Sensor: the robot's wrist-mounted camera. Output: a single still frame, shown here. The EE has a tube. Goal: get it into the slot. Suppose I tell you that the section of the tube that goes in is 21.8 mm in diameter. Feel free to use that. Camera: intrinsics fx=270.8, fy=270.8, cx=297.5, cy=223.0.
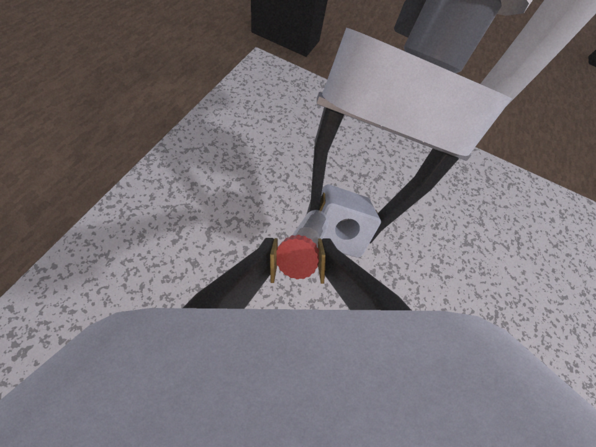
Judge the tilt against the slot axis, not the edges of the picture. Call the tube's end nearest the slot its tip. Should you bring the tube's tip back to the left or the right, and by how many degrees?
The left, 9°
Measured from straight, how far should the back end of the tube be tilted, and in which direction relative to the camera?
14°, away from the camera
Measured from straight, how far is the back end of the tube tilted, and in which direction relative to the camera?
14°, toward the camera
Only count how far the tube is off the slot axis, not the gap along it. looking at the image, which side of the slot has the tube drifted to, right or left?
left
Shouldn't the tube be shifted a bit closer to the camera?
No
